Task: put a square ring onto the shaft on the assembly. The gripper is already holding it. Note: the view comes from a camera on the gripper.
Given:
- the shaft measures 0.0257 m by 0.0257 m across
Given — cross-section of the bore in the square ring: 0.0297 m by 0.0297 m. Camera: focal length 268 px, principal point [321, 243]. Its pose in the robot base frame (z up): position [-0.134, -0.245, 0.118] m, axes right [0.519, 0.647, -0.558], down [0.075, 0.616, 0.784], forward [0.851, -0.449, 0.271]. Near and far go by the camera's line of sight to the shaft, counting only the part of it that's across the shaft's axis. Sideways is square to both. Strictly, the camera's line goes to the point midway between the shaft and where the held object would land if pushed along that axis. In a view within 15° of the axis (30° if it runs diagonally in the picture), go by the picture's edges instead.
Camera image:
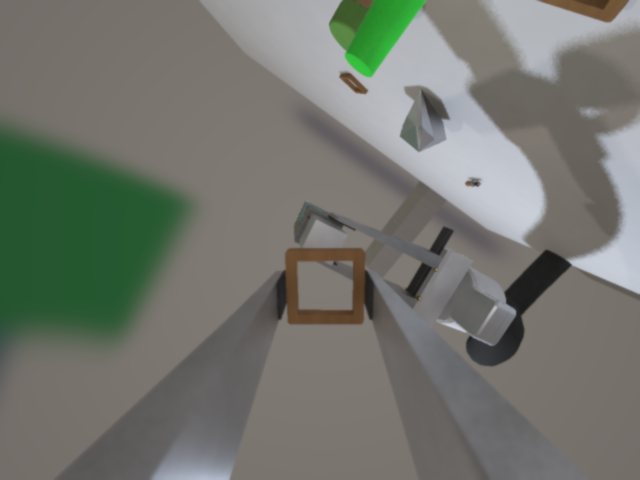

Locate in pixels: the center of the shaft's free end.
[324, 243]
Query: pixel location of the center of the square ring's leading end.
[325, 284]
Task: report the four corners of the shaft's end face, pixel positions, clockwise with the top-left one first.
[316, 219], [347, 234], [331, 265], [300, 251]
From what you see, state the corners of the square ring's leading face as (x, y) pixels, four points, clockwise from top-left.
[286, 248], [363, 247], [362, 318], [289, 318]
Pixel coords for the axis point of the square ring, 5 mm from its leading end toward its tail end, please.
[325, 287]
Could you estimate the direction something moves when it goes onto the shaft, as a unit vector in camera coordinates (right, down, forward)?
[-0.10, -0.22, 0.97]
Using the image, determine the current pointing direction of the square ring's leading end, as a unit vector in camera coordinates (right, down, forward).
[0.02, -0.22, 0.98]
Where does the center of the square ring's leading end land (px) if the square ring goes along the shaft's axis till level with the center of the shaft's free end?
[316, 257]
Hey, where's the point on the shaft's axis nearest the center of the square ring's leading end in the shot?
[335, 264]
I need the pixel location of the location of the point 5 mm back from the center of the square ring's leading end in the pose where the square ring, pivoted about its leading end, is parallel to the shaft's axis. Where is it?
[326, 287]
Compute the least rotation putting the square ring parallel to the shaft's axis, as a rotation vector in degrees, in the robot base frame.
[-2, -3, -6]
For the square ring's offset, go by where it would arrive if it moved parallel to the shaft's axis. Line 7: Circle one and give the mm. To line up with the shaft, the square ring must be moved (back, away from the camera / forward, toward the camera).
Forward, toward the camera, 8.2 mm
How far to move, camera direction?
8.2 mm toward the camera.
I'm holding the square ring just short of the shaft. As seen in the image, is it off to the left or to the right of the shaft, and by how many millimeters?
To the left, 9.0 mm
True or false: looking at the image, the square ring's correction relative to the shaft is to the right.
True
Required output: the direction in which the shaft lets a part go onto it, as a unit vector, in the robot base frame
[0.76, -0.64, 0.15]
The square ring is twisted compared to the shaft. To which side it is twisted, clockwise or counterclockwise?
Counterclockwise
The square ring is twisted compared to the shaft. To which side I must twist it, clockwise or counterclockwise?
Clockwise
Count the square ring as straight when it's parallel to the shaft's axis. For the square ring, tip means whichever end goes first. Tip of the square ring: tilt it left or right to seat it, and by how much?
Left by 6°
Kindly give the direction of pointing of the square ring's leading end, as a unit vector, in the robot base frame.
[0.83, -0.56, 0.08]
